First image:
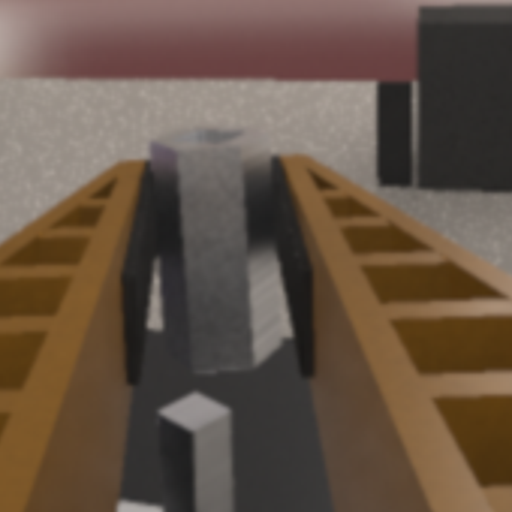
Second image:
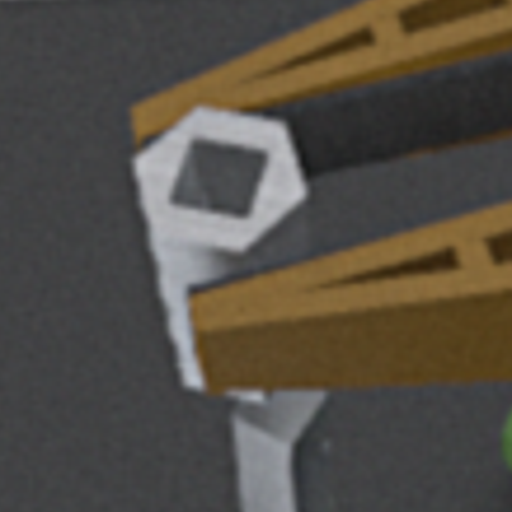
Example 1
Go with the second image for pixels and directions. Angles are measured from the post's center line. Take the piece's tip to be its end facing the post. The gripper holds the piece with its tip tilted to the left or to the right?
The tip is tilted to the right.

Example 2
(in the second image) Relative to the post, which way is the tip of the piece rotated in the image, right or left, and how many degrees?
Right, 2 degrees

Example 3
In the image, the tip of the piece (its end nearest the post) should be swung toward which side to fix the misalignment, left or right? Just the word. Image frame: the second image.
left

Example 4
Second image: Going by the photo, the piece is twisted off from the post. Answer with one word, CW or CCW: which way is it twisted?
CCW

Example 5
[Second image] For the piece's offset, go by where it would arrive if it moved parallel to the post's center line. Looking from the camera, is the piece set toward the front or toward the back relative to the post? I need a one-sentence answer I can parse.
It is set toward the back.

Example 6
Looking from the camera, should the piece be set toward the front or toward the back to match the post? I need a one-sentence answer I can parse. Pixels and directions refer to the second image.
It should be set toward the front.

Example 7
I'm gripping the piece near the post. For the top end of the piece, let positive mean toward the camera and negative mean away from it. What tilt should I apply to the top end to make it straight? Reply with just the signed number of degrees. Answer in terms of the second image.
-2

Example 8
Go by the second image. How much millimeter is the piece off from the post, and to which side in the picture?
2.5 mm to the left

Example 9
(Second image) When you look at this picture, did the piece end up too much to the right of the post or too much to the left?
left
